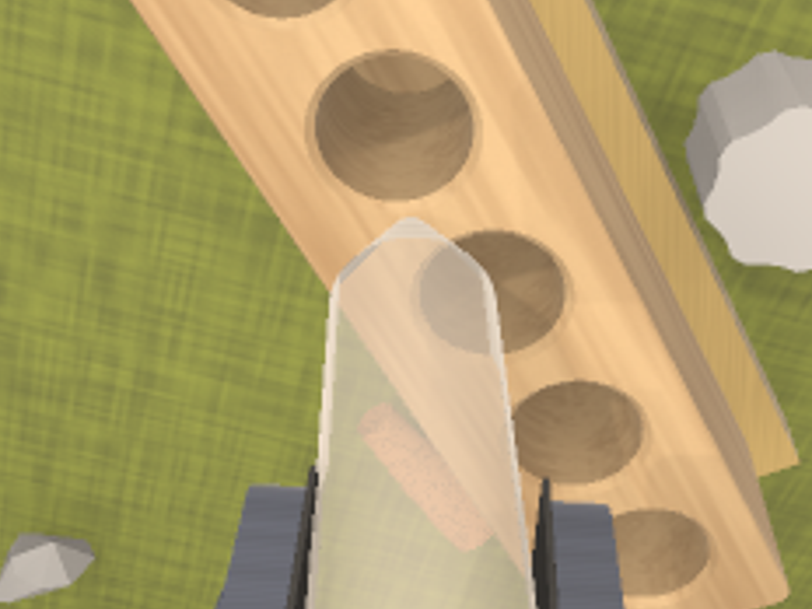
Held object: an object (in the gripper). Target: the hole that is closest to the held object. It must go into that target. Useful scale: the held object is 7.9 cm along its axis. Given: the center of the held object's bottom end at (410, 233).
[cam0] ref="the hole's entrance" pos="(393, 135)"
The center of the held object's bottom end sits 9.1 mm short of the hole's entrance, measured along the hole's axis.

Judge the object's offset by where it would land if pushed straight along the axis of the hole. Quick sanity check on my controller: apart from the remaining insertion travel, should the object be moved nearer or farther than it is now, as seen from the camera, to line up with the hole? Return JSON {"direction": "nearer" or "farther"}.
{"direction": "nearer"}

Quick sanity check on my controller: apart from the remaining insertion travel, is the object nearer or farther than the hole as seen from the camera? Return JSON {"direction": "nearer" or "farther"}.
{"direction": "farther"}

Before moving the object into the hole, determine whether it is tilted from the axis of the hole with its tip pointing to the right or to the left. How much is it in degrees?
left, 3°

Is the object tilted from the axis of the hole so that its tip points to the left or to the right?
left

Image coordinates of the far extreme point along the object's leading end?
(408, 250)

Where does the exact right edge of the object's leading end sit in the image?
(429, 235)

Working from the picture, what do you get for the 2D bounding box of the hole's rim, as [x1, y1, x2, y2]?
[314, 59, 473, 205]

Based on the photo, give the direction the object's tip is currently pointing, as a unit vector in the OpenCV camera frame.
[0.00, -0.59, 0.81]

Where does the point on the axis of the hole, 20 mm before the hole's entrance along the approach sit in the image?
(384, 214)

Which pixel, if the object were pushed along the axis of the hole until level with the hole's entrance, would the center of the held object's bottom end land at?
(413, 198)
